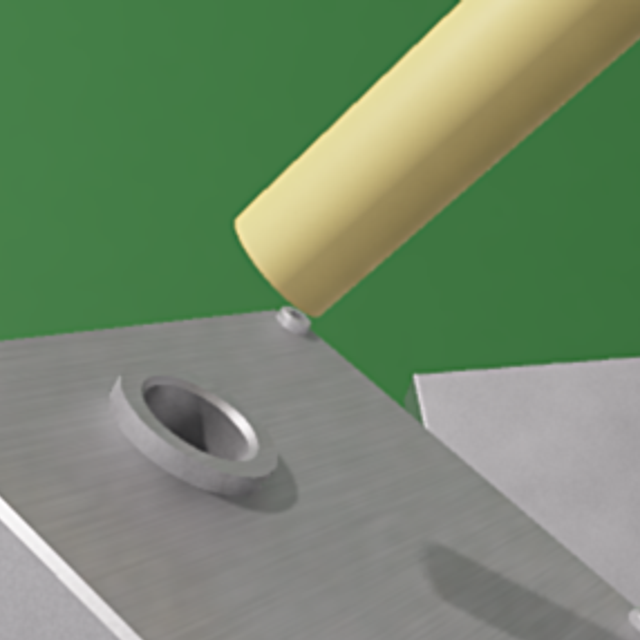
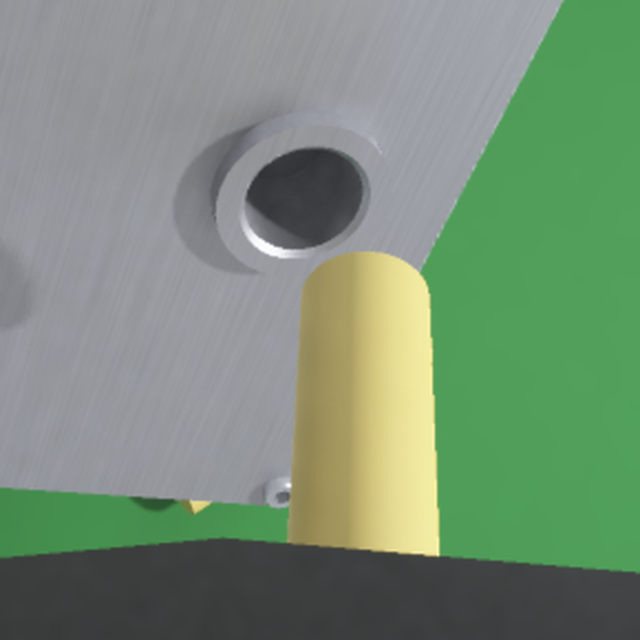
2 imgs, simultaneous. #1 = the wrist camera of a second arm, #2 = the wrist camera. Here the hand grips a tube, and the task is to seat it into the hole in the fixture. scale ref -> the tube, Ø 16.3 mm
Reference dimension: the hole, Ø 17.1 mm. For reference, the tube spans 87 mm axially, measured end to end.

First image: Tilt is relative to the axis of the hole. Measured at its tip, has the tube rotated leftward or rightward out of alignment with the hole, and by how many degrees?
Leftward, 16.1°
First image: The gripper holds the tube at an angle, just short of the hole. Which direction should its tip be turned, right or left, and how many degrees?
Right, 16.1 degrees
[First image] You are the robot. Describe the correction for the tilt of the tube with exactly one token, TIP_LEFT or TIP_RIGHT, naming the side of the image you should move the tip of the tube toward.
TIP_RIGHT
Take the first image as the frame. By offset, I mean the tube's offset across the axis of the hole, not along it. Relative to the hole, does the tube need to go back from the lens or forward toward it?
Back from the lens, 2 mm.
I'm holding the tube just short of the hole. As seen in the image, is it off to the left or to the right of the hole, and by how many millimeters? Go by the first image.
To the left, 2 mm
